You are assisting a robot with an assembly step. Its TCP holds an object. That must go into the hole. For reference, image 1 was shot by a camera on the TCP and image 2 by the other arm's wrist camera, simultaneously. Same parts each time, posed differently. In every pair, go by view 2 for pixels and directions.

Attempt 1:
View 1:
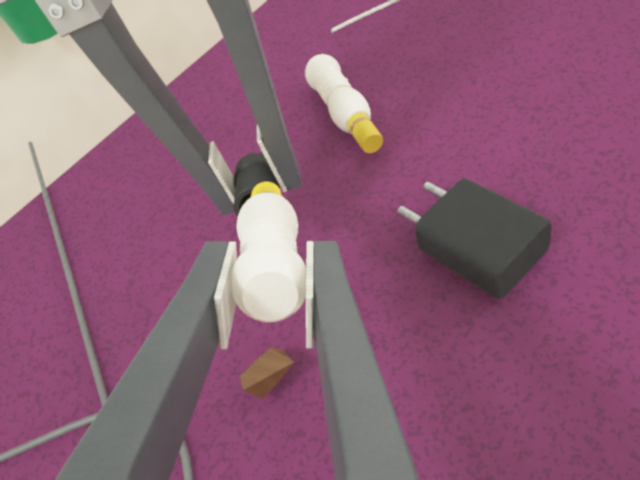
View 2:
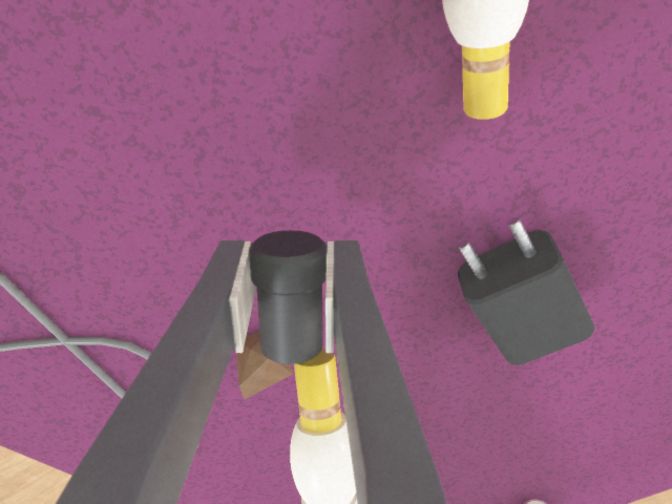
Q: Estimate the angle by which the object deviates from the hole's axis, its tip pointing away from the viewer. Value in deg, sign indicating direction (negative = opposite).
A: +9
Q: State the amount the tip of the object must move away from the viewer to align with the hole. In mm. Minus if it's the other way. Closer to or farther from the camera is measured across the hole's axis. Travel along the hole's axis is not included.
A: +4.3

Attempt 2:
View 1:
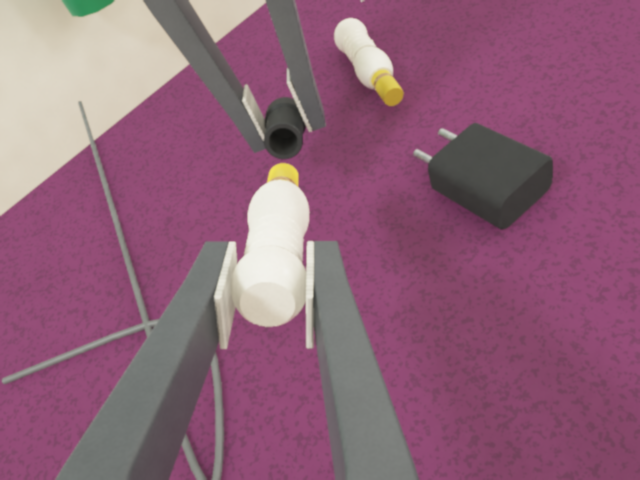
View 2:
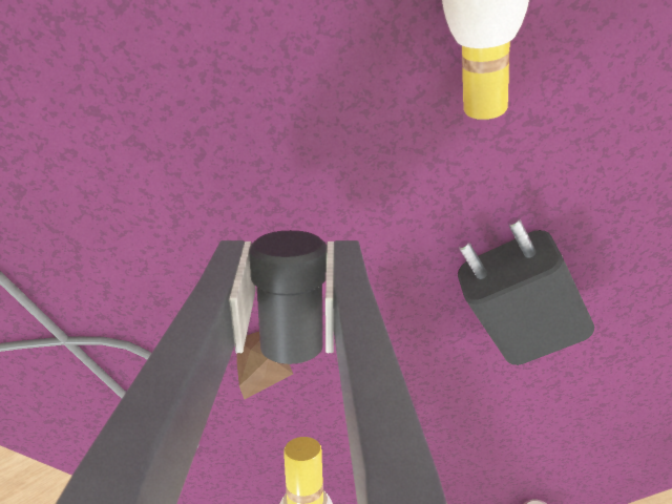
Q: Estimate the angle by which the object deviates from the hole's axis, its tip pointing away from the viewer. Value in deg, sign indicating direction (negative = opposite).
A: +3
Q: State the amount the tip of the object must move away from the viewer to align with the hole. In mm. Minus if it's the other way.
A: +0.5
